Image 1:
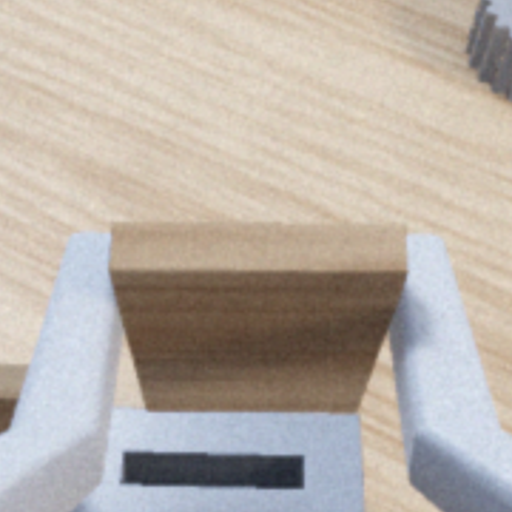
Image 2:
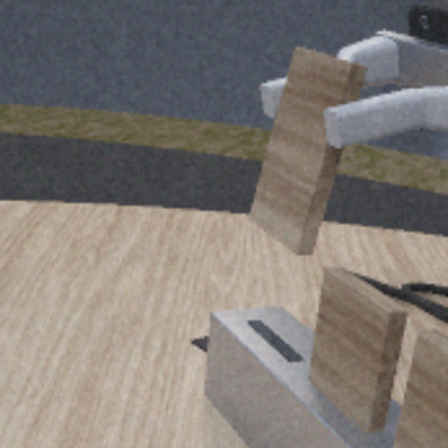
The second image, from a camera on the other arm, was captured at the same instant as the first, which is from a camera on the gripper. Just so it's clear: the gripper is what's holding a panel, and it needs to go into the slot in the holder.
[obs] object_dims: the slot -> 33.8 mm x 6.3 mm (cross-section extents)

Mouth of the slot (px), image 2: (274, 340)
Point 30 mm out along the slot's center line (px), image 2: (284, 256)
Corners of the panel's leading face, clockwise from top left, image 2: (248, 219), (263, 221), (311, 256), (296, 254)
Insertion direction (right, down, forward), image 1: [-0.08, 0.65, 0.76]
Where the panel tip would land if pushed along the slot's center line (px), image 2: (267, 333)
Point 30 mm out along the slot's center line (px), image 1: (218, 404)
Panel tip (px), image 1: (252, 394)
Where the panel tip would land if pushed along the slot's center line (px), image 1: (242, 472)
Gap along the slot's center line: 35 mm
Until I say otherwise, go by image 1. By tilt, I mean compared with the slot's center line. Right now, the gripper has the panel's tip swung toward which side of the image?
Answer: Right
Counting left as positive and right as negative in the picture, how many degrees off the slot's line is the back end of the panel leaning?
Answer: 2°
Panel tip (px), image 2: (278, 237)
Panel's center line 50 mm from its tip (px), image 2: (320, 90)
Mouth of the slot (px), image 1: (213, 470)
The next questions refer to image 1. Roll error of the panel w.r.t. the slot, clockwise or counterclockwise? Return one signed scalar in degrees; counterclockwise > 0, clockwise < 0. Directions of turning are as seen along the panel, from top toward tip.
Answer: 1
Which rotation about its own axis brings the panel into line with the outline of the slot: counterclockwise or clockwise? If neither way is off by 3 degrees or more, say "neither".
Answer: neither
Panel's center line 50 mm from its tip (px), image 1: (257, 282)
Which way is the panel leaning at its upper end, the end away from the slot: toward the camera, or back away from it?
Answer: Toward the camera
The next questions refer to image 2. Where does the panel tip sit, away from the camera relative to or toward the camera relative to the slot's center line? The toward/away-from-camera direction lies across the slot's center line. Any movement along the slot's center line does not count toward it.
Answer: Away
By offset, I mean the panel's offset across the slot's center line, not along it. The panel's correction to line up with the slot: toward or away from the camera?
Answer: Toward
